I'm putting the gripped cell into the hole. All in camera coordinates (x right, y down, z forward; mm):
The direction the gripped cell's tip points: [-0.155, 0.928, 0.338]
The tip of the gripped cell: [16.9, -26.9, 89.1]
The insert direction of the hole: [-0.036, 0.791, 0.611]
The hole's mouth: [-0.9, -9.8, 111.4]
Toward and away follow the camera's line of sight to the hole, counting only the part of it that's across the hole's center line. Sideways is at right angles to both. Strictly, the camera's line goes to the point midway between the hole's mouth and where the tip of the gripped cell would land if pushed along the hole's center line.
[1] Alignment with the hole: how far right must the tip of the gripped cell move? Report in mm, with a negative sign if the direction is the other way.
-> -17.4
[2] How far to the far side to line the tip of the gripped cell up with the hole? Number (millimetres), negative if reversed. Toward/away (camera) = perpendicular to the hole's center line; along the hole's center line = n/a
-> +5.4
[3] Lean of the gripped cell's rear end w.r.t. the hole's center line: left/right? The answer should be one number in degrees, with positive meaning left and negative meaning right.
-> -5
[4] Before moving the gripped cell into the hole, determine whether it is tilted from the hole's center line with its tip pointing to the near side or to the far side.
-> Near side
